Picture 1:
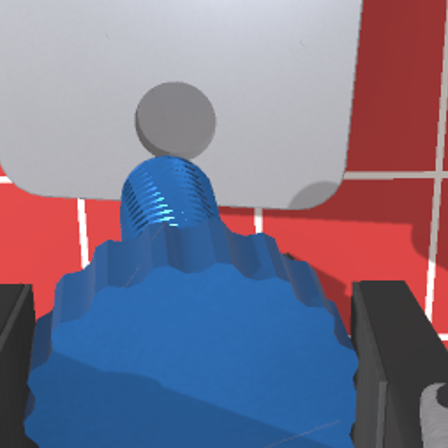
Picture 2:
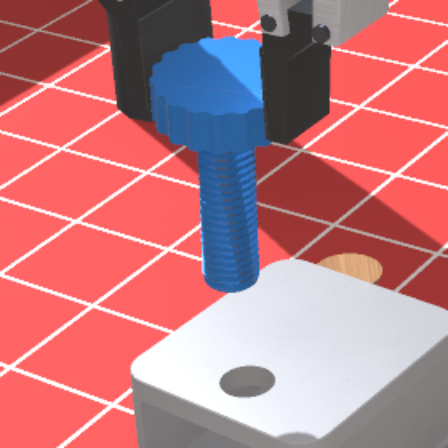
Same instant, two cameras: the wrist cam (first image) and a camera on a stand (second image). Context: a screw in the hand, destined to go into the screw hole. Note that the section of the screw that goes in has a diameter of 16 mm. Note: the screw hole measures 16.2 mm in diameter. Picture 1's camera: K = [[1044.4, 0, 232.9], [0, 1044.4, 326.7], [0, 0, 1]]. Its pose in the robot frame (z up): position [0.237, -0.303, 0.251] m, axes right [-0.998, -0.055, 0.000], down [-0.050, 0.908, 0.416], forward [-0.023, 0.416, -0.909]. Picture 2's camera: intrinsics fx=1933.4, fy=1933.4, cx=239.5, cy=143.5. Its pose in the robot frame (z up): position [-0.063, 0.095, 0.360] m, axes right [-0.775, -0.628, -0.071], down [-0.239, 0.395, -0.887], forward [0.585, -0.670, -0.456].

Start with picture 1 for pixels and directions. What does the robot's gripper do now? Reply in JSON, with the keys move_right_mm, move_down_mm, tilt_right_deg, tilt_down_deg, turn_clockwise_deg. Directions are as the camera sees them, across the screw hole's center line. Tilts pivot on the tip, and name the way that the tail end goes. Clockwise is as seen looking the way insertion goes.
{"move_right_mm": -0.4, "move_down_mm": -3.8, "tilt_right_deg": -6, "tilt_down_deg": -4, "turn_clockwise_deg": 0}
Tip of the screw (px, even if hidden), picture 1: (166, 198)
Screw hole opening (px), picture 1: (175, 122)
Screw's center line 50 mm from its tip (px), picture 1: (187, 345)
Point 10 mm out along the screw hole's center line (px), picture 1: (172, 135)
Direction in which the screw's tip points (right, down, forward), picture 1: [-0.11, -0.48, 0.87]
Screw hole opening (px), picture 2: (247, 381)
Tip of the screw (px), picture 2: (231, 276)
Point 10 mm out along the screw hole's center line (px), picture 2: (244, 352)
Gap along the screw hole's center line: 38 mm
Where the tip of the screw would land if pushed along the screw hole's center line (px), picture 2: (240, 388)
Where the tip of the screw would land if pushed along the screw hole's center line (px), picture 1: (177, 141)

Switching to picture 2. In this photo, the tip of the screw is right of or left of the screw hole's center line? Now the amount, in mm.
Left, 2 mm

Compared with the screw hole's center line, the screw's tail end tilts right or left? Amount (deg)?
Right, 2°
